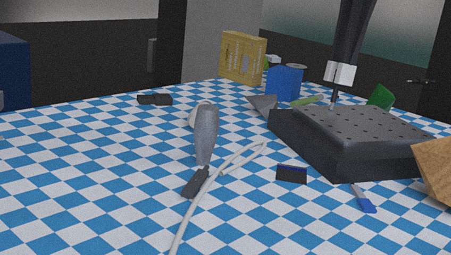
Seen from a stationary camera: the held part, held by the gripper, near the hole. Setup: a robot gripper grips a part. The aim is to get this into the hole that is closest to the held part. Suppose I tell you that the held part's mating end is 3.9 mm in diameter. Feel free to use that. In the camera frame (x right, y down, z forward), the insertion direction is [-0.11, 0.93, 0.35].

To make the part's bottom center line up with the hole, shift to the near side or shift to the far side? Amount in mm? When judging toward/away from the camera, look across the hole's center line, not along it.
Unclear from this view: somewhere between 4.0 mm to the near side and 13.0 mm to the far side. I'd look again from closer, or from another side.
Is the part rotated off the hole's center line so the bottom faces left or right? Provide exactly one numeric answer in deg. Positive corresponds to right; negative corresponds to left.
-3
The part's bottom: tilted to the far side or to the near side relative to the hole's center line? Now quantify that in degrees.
Unclear from this view: probably between 23° to the near side and 11° to the far side. I'd look again from closer, or from another side.
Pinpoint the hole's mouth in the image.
[330, 109]
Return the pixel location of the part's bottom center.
[330, 109]
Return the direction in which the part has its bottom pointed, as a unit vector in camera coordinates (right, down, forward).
[-0.21, 0.96, 0.16]
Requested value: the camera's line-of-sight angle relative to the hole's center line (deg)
74
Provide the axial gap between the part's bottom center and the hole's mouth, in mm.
0.5
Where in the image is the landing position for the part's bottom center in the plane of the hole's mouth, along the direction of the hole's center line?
[330, 110]
